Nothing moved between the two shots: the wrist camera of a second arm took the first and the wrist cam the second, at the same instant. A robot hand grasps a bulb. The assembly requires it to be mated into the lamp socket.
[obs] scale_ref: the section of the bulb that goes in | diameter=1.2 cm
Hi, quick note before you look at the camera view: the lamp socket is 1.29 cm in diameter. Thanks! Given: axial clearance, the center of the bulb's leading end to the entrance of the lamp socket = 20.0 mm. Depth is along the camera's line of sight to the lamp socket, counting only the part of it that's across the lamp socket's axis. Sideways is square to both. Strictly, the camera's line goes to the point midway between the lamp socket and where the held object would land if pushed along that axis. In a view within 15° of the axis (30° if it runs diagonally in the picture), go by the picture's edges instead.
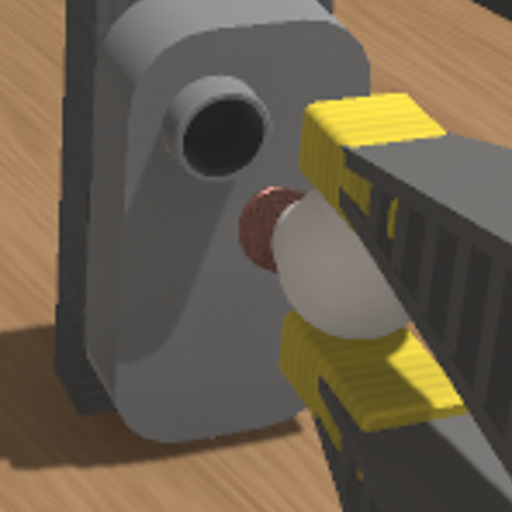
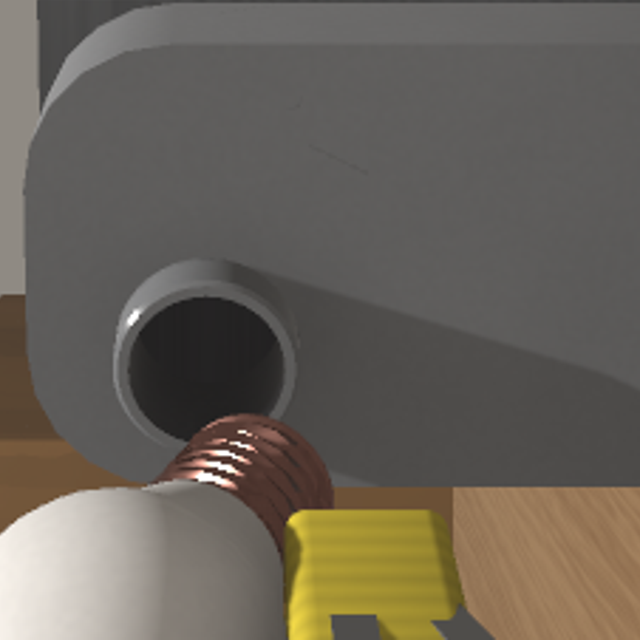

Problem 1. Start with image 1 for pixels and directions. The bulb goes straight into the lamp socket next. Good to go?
Not yet. Swing the bulb's back end 14° left and 16° away from the camera, pivoting on its leading end. Move the bulb 2.5 mm right and 3.1 mm toward the camera. Then guide it straight in.
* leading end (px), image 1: (274, 227)
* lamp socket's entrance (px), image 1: (223, 138)
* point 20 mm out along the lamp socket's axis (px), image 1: (277, 202)
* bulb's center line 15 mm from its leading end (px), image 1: (322, 244)
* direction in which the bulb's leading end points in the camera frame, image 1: [-0.36, -0.09, 0.93]
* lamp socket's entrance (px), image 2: (206, 370)
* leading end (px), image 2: (258, 488)
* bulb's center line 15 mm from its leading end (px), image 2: (179, 589)
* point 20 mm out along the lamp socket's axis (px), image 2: (202, 488)
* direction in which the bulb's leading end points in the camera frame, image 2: [0.35, -0.15, 0.92]
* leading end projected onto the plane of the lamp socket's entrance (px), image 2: (255, 371)
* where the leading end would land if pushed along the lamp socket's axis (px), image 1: (221, 162)
